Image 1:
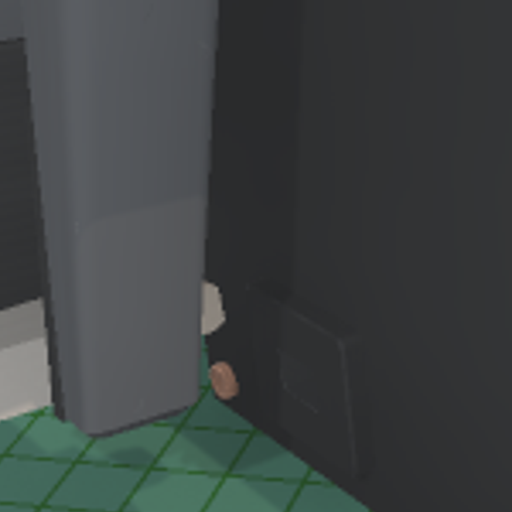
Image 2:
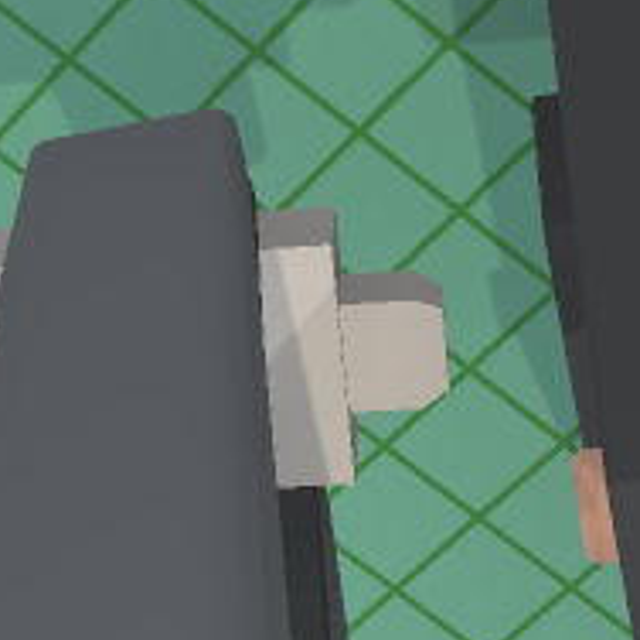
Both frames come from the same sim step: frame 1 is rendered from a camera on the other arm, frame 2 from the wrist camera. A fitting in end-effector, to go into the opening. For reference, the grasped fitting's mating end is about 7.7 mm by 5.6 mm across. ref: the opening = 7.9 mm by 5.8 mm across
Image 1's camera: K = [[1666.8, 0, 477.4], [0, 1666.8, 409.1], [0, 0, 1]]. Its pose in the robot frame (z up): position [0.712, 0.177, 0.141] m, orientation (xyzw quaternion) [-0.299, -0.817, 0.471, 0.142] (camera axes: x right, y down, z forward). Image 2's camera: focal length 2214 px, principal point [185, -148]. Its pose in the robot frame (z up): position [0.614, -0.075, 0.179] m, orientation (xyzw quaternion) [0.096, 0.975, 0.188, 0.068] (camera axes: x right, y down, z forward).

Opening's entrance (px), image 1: [298, 380]
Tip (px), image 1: [211, 299]
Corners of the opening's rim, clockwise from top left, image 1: [279, 349], [313, 372], [318, 412], [284, 388]
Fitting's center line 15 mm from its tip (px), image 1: [95, 334]
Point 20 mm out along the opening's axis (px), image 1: [158, 438]
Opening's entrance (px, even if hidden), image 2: [558, 284]
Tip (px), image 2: [445, 336]
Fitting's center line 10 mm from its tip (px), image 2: [300, 345]
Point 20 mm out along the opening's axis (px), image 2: [294, 318]
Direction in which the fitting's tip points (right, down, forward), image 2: [0.99, -0.09, -0.12]
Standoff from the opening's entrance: 7.7 mm
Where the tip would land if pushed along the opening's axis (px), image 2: [557, 322]
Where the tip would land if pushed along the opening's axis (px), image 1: [265, 279]
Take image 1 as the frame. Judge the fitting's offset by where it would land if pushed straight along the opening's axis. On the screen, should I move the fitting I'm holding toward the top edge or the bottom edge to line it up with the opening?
bottom
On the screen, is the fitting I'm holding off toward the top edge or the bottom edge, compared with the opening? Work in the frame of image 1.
top
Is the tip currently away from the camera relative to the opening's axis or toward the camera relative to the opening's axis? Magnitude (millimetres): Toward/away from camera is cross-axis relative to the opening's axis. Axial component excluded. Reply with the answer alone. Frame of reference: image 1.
2.0 mm toward
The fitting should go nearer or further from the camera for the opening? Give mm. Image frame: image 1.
Further, 2.0 mm.
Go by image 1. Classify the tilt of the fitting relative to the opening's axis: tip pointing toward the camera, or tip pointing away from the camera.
Toward
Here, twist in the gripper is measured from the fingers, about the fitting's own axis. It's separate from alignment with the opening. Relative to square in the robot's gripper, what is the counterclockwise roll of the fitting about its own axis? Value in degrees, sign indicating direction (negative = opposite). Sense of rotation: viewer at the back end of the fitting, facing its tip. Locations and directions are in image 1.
14
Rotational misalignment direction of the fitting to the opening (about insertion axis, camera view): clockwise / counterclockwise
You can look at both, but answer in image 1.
counterclockwise
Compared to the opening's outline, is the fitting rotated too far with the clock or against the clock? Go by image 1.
against
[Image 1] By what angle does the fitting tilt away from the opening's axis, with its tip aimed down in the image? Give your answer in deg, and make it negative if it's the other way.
4
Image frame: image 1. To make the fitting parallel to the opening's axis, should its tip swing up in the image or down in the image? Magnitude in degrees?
4 degrees up
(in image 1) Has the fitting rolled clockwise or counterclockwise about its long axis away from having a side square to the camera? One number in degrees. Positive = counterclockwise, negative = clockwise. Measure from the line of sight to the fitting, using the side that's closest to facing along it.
-16
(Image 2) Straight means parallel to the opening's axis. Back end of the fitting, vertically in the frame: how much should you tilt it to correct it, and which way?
4°, down
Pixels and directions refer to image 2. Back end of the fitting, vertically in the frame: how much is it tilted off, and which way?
4°, up
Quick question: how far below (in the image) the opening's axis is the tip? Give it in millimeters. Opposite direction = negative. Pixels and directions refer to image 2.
2.6
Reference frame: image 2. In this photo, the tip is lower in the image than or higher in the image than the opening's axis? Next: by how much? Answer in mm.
2.6 mm lower
